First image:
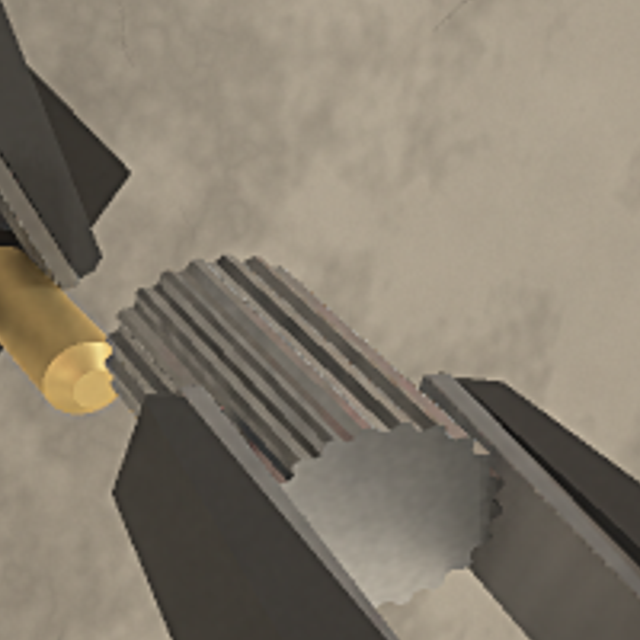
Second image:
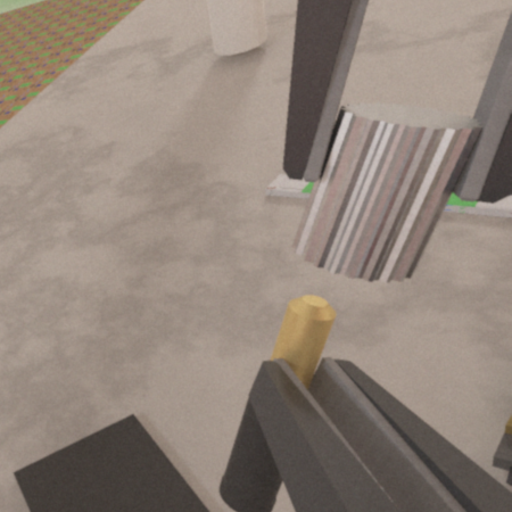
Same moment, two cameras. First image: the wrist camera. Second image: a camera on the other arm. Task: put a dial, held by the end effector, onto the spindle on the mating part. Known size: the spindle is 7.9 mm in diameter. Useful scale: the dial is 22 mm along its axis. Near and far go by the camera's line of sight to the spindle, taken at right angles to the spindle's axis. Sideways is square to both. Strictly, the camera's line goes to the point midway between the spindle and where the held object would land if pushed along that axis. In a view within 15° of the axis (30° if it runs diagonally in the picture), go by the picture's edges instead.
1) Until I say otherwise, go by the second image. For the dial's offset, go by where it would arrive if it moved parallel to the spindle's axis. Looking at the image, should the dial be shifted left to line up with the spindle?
Yes

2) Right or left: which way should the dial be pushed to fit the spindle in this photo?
It should be pushed to the left.

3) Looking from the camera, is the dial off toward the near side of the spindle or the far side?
Near side

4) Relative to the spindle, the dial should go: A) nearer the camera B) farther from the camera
B

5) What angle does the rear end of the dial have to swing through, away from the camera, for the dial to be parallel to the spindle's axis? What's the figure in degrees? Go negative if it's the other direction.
-2.2

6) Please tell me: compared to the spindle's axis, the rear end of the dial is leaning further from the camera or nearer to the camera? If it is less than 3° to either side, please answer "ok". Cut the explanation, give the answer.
ok

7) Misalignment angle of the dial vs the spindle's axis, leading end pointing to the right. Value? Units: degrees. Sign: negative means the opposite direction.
-1.4

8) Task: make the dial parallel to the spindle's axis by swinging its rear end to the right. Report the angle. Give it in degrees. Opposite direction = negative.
-1.4
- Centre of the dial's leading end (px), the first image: x=207, y=341
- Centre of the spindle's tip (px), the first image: x=95, y=389
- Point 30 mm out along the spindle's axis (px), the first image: x=286, y=602
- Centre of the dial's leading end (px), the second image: x=350, y=257
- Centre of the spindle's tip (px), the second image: x=314, y=300
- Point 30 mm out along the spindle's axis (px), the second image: x=369, y=147
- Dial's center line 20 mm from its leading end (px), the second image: x=402, y=130
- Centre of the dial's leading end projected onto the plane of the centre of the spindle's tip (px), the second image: x=318, y=342
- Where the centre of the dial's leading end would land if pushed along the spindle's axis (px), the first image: x=106, y=247
